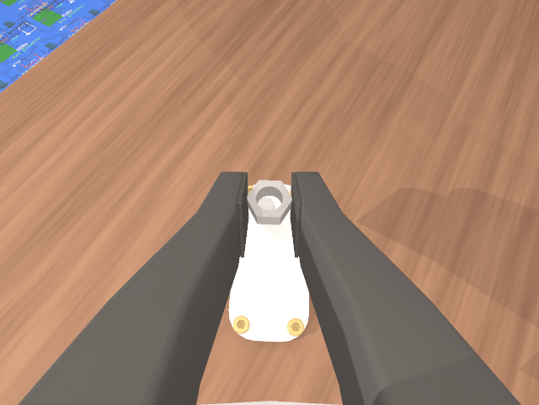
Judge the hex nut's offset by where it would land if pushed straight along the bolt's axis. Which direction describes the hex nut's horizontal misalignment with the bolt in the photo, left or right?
Right
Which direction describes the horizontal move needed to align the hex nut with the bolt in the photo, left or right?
Left
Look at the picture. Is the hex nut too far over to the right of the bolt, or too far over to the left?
right
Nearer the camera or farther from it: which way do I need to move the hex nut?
Farther from it.
